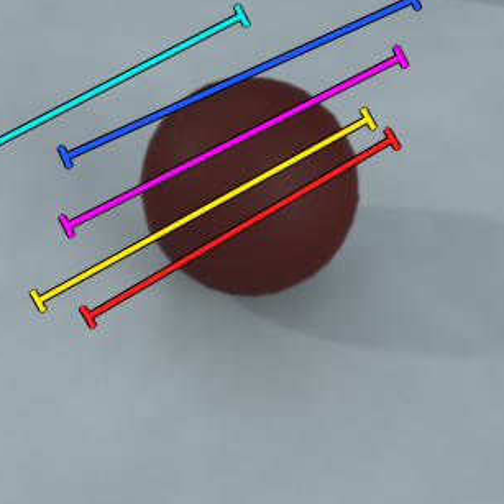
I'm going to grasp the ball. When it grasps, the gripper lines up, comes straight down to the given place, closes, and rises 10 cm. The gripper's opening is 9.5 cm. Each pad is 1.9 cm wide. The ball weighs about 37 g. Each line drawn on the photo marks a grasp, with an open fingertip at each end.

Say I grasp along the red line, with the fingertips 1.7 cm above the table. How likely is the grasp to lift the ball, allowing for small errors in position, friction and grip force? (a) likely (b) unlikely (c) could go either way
a
